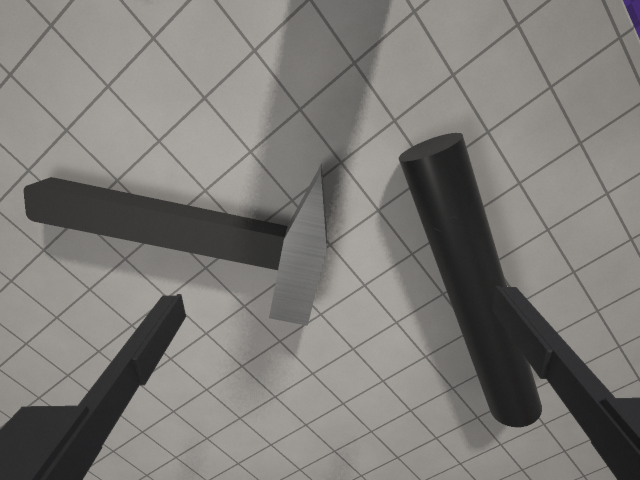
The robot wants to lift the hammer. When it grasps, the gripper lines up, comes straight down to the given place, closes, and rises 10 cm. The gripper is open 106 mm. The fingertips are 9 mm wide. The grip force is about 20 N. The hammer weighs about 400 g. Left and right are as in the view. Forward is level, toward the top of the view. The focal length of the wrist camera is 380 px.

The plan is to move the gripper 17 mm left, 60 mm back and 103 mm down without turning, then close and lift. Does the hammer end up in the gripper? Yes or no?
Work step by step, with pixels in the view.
Open fingertips: (227, 297) and (388, 293)
Their height above the table: 8 mm
Way in: clear.
The fingers overlap it by 17 mm from their tips.
Width at the pads: 25 mm
Once gripped, the pads press on it about 5° from head-on.
Weight: about 400 g
Center of mass: (288, 255), 31 mm horizontally from the middle of where it's gripped
The pads can hold that.
Answer: Yes

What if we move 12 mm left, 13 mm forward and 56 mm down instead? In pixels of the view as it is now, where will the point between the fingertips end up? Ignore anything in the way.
(309, 212)

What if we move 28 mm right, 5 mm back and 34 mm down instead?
(401, 270)

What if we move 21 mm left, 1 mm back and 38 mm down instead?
(288, 256)

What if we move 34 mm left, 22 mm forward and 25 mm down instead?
(248, 217)

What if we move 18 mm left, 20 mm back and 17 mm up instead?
(281, 382)

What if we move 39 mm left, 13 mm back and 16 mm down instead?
(236, 305)

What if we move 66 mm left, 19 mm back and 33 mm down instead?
(187, 296)
